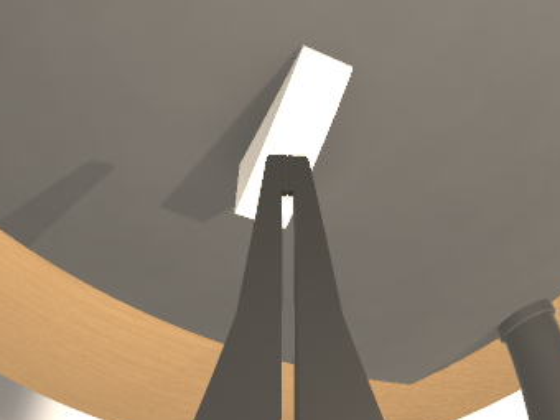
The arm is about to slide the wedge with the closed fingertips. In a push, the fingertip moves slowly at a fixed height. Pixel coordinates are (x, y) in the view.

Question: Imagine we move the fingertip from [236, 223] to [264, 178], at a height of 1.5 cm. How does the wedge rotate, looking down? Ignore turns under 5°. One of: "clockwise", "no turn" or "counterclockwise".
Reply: no turn
